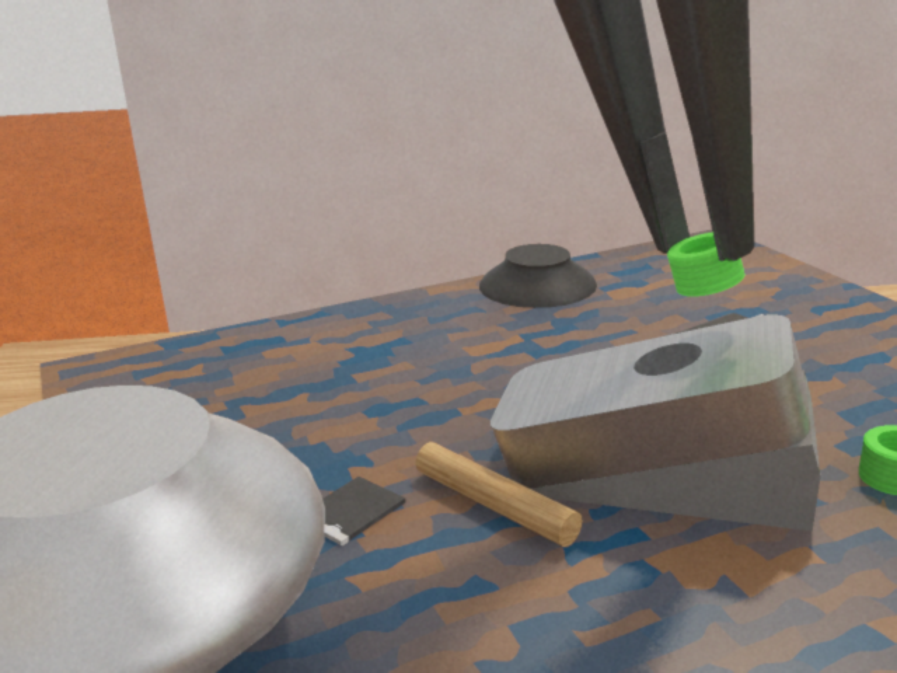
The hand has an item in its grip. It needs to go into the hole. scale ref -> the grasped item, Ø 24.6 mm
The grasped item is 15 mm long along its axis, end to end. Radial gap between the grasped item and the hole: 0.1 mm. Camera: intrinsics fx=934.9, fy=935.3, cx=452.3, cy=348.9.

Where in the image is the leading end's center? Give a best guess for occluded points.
[710, 281]

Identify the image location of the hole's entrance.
[667, 358]

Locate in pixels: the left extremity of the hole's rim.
[633, 368]

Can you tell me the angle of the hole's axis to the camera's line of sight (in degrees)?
66

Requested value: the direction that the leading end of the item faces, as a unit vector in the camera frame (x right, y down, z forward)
[0.32, 0.88, 0.34]

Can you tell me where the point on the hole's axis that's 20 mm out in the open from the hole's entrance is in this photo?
[652, 309]

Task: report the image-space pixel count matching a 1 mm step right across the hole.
2.8

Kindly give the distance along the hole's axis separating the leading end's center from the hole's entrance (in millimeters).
18

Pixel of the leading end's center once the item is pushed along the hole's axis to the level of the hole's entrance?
[722, 326]

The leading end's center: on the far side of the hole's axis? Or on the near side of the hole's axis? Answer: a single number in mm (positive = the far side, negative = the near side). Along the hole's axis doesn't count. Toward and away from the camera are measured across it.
+16

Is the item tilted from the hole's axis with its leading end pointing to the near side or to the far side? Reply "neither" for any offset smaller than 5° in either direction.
neither

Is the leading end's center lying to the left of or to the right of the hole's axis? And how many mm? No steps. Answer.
22 mm right

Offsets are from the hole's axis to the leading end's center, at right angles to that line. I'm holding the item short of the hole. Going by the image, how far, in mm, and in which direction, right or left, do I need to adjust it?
22 mm, left
